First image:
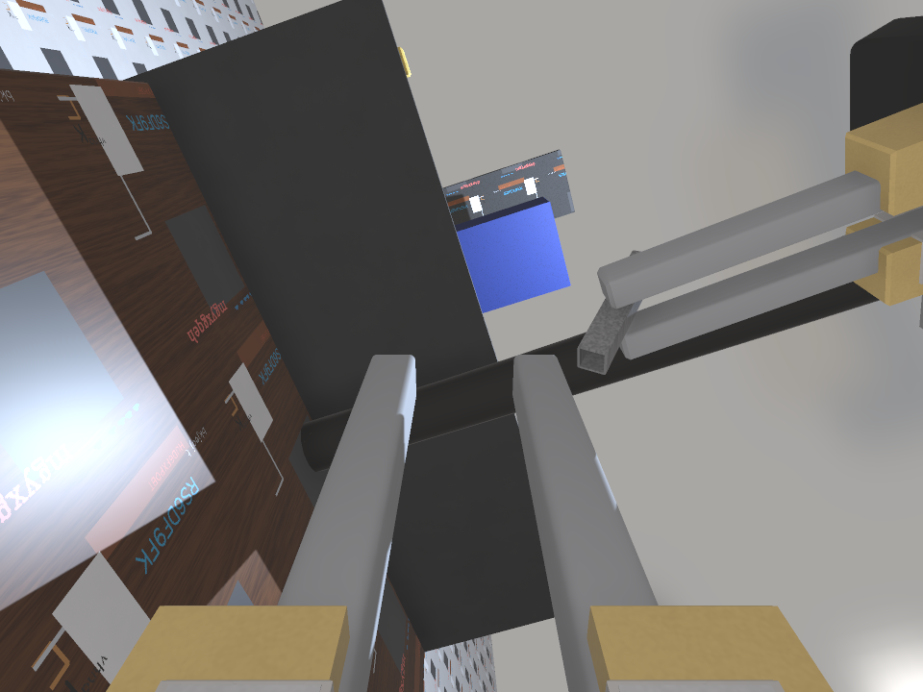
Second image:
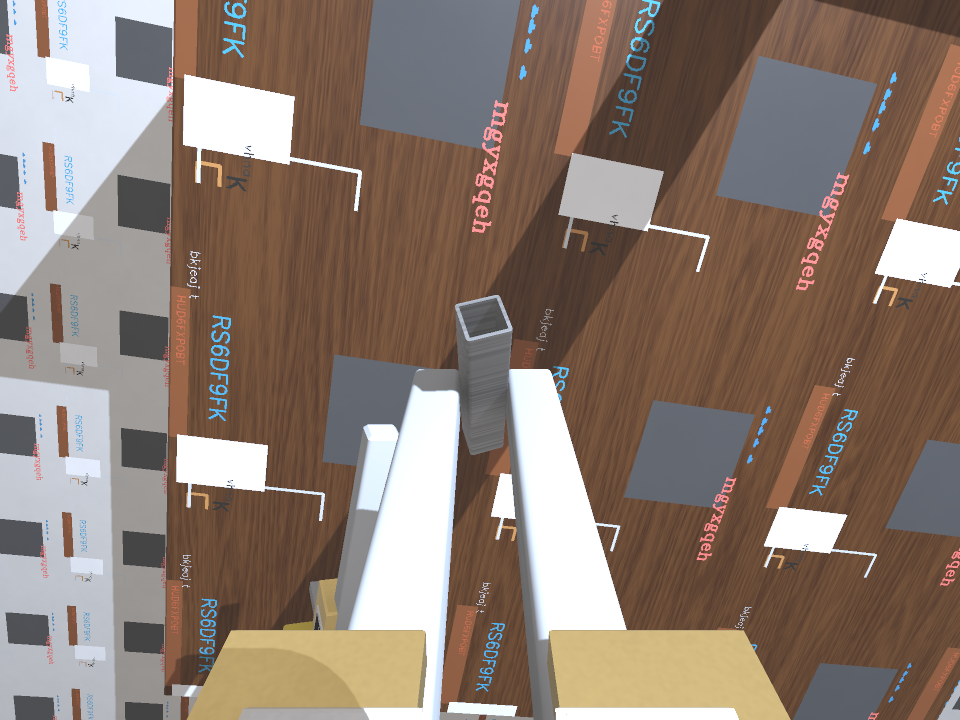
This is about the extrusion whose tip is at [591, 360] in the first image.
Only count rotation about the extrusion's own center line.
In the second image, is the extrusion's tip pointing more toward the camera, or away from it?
Away
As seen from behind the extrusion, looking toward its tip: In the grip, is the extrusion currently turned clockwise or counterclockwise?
Counterclockwise
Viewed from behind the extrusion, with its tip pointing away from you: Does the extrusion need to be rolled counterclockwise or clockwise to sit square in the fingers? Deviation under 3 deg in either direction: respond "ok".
Clockwise
